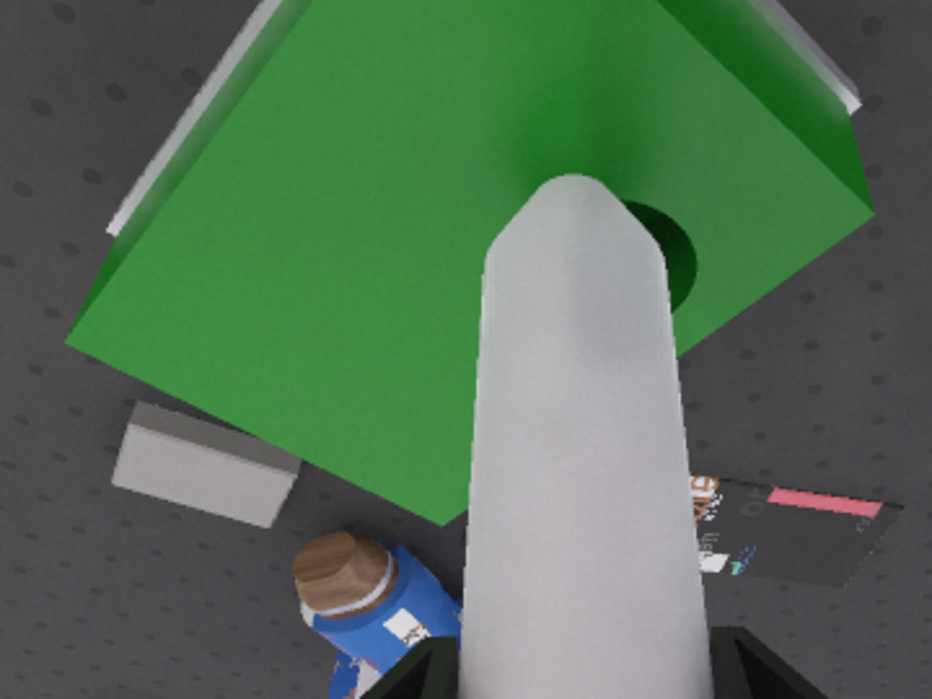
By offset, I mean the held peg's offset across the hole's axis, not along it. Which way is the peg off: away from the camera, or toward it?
toward

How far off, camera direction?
9.2 mm too close to the camera.

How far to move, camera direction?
9.2 mm away from the camera.

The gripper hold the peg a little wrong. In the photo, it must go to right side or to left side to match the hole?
Right side

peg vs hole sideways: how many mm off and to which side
5.2 mm, left

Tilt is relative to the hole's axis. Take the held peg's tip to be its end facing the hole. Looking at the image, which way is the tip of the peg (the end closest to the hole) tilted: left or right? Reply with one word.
left

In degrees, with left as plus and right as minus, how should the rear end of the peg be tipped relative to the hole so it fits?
+2°

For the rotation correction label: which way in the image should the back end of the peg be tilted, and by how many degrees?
Left, 2°
